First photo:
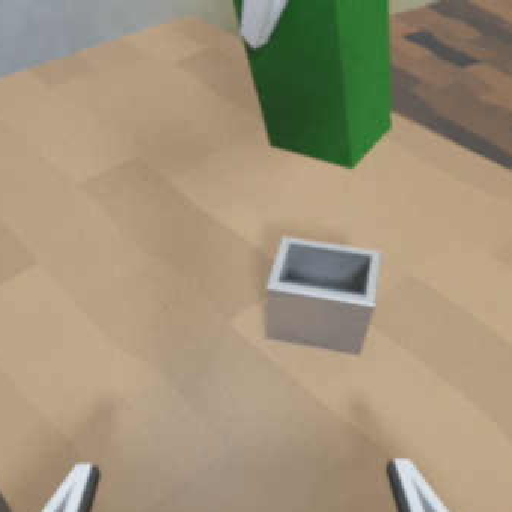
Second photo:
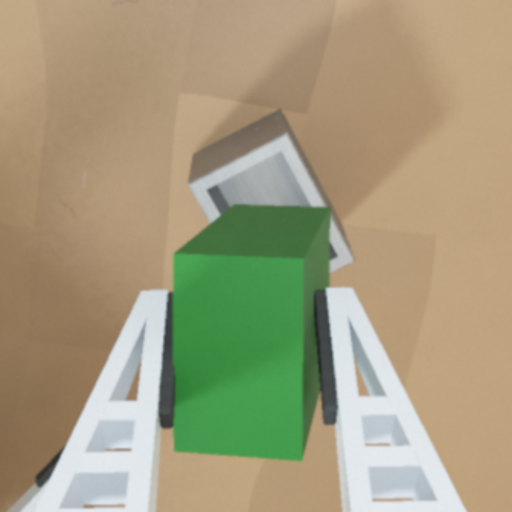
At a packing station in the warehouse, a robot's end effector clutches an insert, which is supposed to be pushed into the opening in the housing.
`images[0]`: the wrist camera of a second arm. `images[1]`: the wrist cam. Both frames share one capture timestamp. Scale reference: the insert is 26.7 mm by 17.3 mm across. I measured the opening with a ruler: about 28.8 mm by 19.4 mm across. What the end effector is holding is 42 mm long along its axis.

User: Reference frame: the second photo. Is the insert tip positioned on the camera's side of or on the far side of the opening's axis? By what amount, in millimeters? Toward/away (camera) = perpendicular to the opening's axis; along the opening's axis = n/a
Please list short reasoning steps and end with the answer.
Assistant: The second photo: tip at (281, 279), opening at (272, 223)
The first photo: tip at (328, 137), opening at (325, 268)
Let g be the gap along the axis, d the offset away from the second photo's camera, and s the offset to the right in the second photo
s ≈ 0.1 mm
In the second photo it looks 10.1 mm out along the axis: 0.34 g + 0.94 d = 10.1
In the first photo it looks 33.5 mm out along the axis: 0.73 g - 0.26 d + 0.63 s = 33.5
Solving: g = 44.0 mm, d = -5.2 mm
Answer: 5.2 mm to the camera's side
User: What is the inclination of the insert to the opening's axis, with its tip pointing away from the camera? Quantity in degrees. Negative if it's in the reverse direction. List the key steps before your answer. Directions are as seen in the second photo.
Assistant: Tip at (281, 279)
30 mm back along its center line: (252, 330)
If it were straight, that would be at (293, 362)
The difference has a component of 34.6 px towards the camera
At about 6.38 px/mm, that's 34.6 / 6.38 = 5.4 mm
Its tail end leans asin(5.4 / 30) = 10° that way, so its tip points away from the camera
Answer: 10
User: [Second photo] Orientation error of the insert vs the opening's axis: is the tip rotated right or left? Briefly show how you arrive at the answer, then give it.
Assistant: Tip at (281, 279)
30 mm back along its center line: (252, 330)
If it were straight, that would be at (293, 362)
The difference has a component of 35.8 px left
At about 6.93 px/mm, that's 35.8 / 6.93 = 5.2 mm
Its tail end leans asin(5.2 / 30) = 10° that way, so its tip points right
Answer: right
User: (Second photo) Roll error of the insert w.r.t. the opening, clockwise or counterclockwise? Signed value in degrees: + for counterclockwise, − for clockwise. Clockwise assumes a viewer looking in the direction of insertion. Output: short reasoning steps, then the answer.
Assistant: Across its tip, its midline runs from (233, 277) to (329, 281)
Matched to the opening, that would run from (239, 299) to (324, 259)
So it's rolled about 27° clockwise
Answer: -27
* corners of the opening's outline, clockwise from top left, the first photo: (289, 242), (372, 255), (366, 296), (277, 281)
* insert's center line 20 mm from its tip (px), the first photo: (317, 58)
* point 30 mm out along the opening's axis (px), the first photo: (338, 190)
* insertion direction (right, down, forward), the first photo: [0.00, 0.58, 0.81]
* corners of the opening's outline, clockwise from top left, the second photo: (205, 189), (281, 150), (338, 256), (264, 293)
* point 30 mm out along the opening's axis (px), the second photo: (280, 275)
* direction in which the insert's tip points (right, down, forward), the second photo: [0.15, -0.05, 0.99]
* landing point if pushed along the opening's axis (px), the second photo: (270, 202)
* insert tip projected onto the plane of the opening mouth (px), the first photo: (312, 262)
